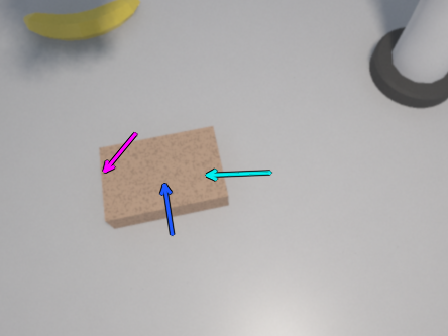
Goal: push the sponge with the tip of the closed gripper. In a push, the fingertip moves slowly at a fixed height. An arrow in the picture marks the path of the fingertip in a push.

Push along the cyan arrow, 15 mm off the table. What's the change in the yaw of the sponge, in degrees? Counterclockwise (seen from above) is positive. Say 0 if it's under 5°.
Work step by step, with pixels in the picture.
The push goes from [269, 172] to [207, 174].
In the picture, it goes mostly left.
The center of mass is at [164, 176].
The push's line passes through the center of mass.
Pushing left, through the center of mass, slides it with almost no turn.
Answer: 0
